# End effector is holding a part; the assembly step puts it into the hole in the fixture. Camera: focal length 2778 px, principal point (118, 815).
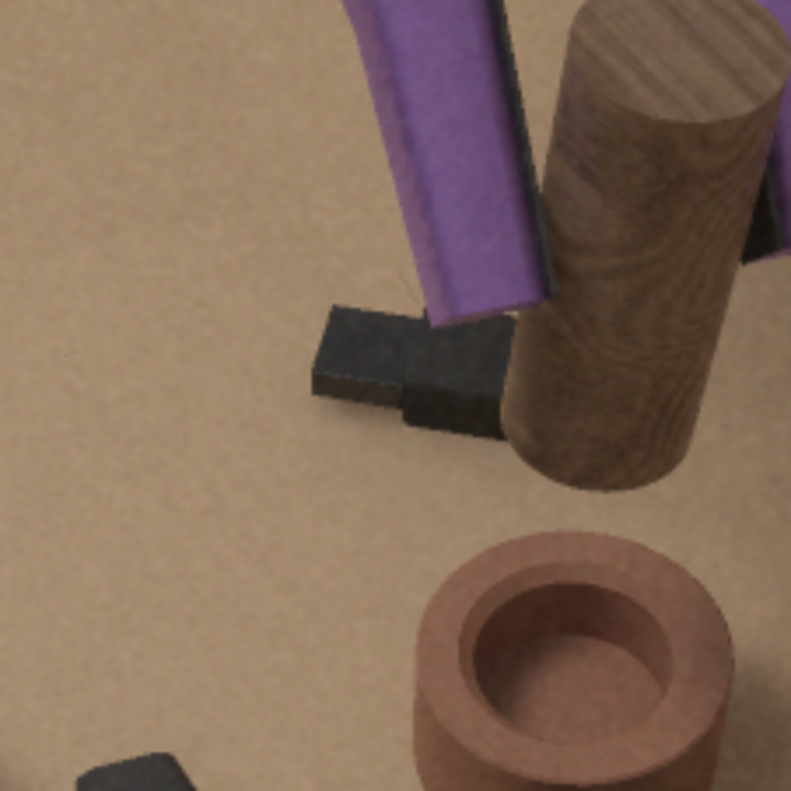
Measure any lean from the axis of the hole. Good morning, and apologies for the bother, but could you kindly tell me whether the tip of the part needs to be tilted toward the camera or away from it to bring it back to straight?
Away
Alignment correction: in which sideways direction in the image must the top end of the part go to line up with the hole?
Left
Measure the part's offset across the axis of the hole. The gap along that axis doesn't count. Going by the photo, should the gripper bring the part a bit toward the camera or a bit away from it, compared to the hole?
A bit toward the camera, 4.0 mm.
